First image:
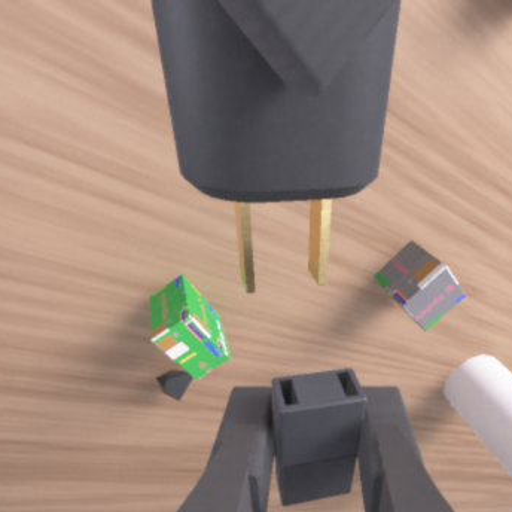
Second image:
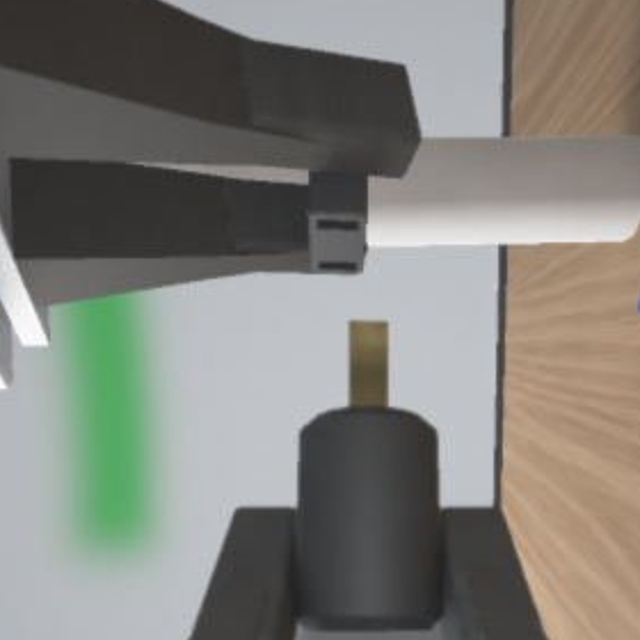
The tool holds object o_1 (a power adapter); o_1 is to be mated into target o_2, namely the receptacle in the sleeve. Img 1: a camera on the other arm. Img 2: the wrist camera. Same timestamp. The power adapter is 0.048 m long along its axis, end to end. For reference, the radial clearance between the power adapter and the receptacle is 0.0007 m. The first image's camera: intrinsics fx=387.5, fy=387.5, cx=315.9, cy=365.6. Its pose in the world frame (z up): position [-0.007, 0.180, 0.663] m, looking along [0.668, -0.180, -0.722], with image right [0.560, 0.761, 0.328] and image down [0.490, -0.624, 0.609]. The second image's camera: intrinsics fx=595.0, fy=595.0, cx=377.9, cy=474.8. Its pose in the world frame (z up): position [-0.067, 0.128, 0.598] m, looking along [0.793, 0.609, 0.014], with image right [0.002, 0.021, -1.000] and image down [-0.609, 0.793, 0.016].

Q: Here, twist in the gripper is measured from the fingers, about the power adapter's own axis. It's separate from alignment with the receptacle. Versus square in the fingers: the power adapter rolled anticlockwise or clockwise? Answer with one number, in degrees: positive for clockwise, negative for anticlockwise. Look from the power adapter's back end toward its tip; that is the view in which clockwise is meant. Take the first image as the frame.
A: 0
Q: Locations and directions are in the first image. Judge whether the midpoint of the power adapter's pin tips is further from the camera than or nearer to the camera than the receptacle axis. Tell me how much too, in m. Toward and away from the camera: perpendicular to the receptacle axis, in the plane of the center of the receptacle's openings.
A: 0.0039 m further
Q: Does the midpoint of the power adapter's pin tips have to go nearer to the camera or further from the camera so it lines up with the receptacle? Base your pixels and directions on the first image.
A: Nearer
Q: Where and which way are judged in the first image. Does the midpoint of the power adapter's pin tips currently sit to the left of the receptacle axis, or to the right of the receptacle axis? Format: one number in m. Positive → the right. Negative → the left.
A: -0.0073
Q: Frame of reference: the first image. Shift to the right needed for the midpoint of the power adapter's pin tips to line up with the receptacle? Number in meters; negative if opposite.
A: 0.0073
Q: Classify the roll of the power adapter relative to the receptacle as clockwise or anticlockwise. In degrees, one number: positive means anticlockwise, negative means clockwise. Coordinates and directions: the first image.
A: 3
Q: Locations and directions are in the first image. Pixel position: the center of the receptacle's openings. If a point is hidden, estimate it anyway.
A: x=318, y=387
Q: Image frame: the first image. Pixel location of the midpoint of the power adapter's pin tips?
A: x=283, y=282
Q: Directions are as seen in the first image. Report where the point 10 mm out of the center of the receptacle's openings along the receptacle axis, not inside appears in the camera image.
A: x=320, y=349
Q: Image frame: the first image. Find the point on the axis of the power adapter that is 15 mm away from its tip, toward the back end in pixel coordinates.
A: x=281, y=194
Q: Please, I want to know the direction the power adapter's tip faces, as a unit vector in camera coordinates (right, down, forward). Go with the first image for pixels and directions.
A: [-0.04, 0.77, 0.64]
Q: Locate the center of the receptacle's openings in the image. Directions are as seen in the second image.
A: x=337, y=246
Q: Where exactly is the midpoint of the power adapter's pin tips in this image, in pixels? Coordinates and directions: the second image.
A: x=368, y=339
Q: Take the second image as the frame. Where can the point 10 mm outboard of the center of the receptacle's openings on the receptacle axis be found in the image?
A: x=337, y=294
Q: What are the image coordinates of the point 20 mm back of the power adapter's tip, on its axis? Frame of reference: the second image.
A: x=368, y=451
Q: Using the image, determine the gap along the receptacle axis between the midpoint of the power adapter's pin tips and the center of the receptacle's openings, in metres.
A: 0.0221
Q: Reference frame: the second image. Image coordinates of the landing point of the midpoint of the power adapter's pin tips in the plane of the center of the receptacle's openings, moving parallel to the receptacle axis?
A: x=368, y=226
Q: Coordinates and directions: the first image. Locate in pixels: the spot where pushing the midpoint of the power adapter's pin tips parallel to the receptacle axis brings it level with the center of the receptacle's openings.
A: x=284, y=374
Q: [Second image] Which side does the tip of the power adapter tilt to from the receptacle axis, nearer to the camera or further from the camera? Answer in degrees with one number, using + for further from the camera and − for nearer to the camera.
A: 0
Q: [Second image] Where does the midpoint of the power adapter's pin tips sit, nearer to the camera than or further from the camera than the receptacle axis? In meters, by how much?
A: 0.0060 m nearer
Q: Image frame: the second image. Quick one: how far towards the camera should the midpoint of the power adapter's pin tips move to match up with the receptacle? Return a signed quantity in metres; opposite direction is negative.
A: -0.0060
